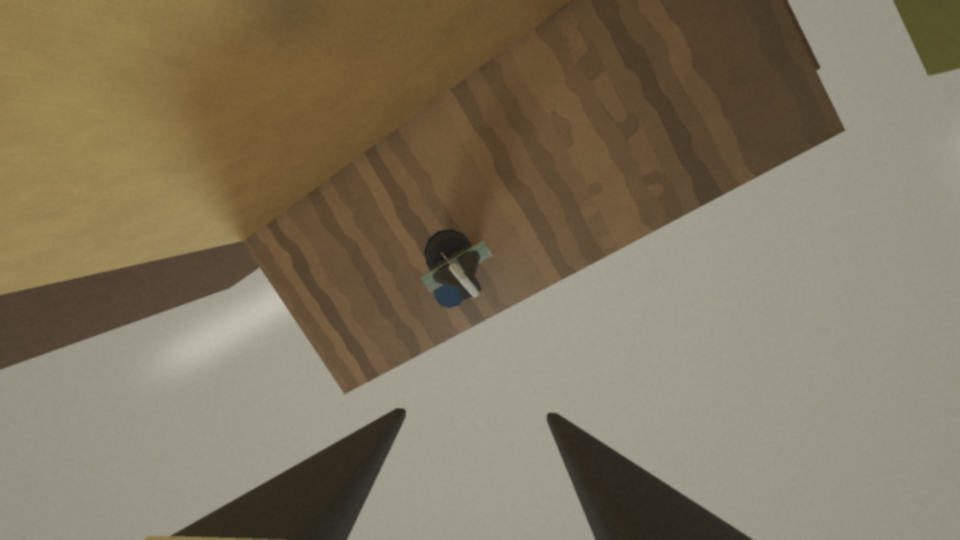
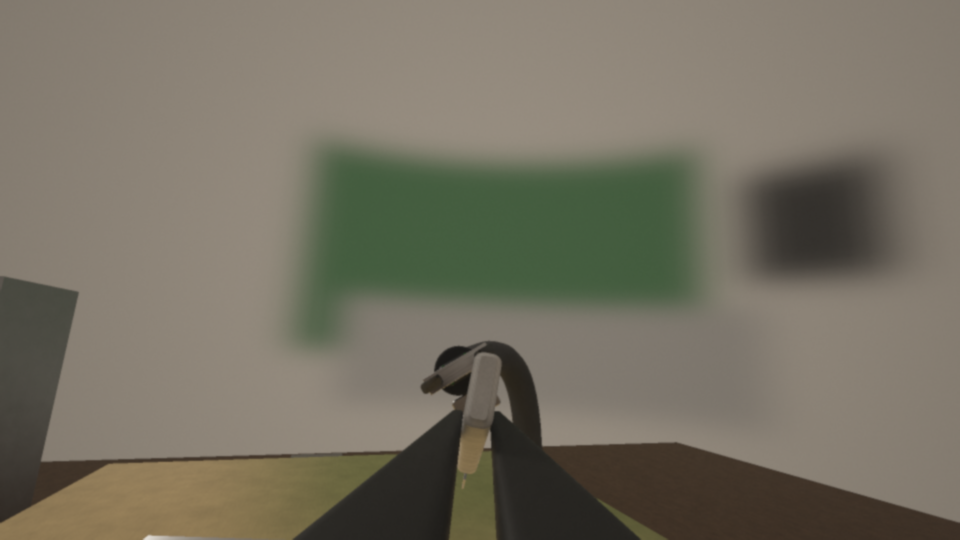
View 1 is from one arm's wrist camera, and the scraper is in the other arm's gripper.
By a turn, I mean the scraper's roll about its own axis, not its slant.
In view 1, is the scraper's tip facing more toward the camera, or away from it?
toward
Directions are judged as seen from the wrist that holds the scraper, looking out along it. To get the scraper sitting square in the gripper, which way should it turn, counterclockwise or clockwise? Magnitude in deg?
9 degrees counterclockwise
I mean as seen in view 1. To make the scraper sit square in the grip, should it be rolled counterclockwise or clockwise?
clockwise
